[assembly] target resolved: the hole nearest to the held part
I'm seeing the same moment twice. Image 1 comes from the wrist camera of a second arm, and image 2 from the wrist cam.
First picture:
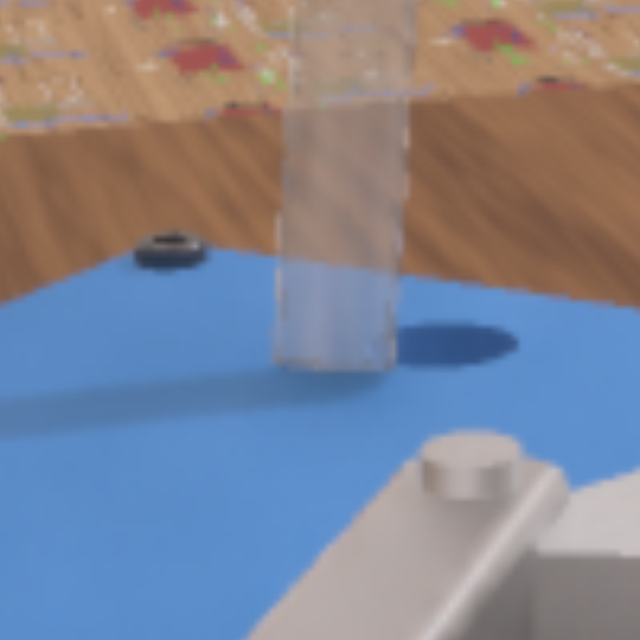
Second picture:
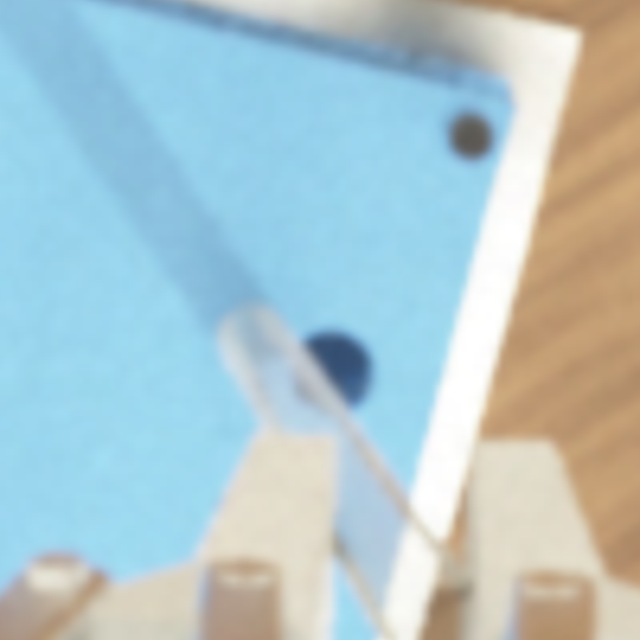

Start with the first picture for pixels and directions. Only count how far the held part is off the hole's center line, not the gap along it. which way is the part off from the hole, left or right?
left
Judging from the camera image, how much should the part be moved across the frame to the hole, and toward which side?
9 mm toward the right
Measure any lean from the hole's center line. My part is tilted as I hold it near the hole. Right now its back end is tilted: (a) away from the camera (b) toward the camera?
a
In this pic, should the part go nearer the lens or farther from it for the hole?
Farther
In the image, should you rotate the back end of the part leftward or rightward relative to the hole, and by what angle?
Leftward, 5°
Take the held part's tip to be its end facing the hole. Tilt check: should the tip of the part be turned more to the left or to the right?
right
